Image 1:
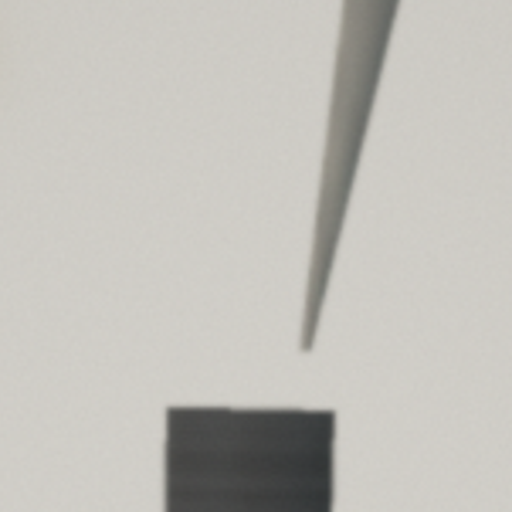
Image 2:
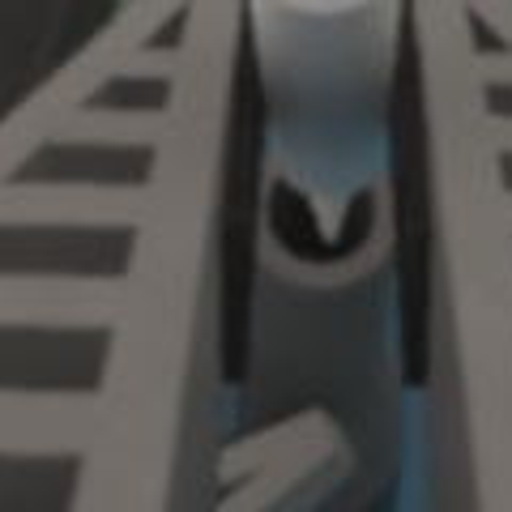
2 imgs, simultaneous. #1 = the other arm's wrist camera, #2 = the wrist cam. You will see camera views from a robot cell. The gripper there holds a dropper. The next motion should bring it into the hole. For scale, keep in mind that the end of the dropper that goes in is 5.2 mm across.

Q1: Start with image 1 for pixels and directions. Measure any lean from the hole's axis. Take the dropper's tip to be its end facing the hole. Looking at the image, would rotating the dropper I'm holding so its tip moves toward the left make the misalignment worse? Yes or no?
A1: Yes
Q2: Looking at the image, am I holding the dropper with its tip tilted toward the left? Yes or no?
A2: Yes
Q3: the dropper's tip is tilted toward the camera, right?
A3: no
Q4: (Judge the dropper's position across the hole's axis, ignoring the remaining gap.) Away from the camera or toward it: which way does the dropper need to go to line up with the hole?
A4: away
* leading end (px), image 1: [304, 351]
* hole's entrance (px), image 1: [250, 409]
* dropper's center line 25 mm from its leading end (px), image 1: [359, 62]
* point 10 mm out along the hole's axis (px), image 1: [252, 296]
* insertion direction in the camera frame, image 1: [-0.02, 1.00, 0.07]
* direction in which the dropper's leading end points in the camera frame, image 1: [-0.18, 0.97, 0.14]
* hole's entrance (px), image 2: [321, 208]
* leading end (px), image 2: [330, 236]
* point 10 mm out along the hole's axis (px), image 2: [321, 165]
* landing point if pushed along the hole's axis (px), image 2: [330, 257]
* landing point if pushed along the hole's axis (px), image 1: [303, 410]
